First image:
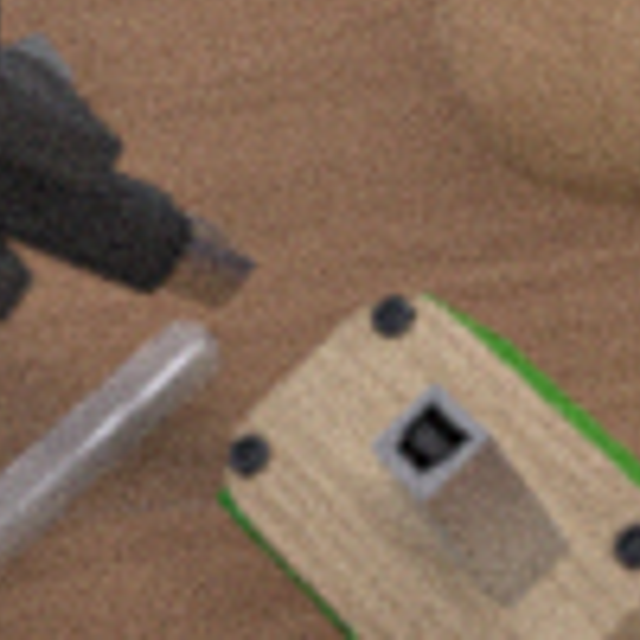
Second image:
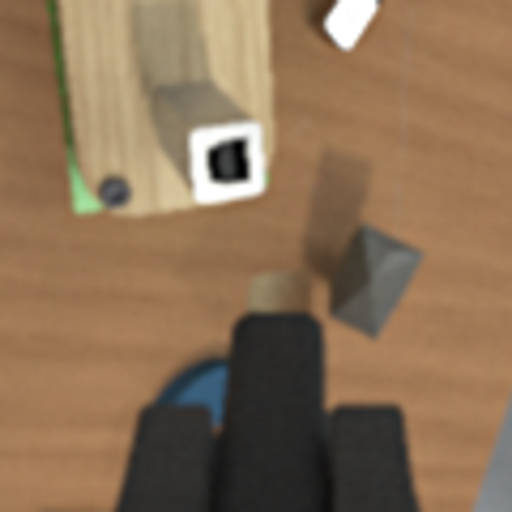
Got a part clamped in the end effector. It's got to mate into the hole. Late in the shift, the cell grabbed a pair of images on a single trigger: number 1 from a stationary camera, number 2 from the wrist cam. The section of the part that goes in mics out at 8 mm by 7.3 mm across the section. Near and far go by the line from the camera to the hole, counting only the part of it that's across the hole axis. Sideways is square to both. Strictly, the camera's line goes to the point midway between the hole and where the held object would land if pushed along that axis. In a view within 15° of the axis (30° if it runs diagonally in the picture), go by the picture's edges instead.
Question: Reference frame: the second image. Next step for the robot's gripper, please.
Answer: Tilt the part's back end 20° right, pivoting on its tip. Shift the part 7.5 mm right. Then guide it straight in.
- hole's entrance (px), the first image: (429, 440)
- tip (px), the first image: (222, 270)
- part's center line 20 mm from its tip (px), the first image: (108, 223)
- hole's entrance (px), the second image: (228, 162)
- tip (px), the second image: (280, 299)
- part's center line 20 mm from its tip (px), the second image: (276, 389)
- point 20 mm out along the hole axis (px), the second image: (267, 206)
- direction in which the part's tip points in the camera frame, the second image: [0.00, -0.43, 0.90]
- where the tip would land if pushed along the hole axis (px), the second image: (182, 169)
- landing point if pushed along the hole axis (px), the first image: (384, 484)
